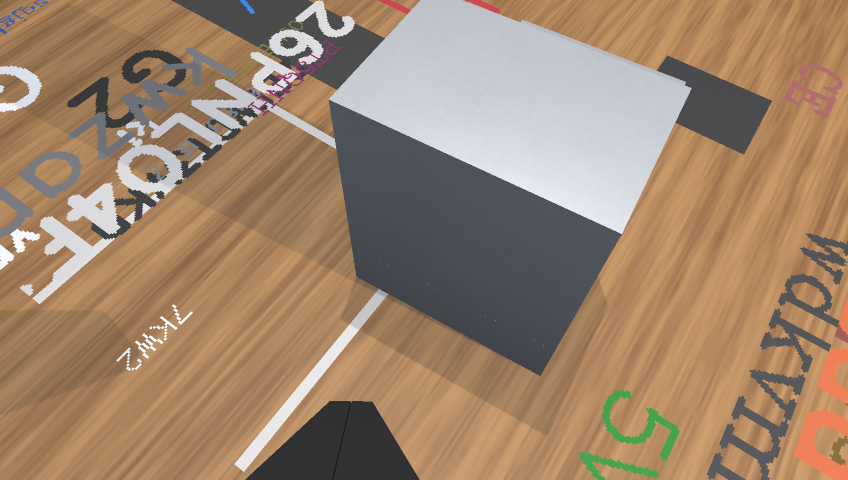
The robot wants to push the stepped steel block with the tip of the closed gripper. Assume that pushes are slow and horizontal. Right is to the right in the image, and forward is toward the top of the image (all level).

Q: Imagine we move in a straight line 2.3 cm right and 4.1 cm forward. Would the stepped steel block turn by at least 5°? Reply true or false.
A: false
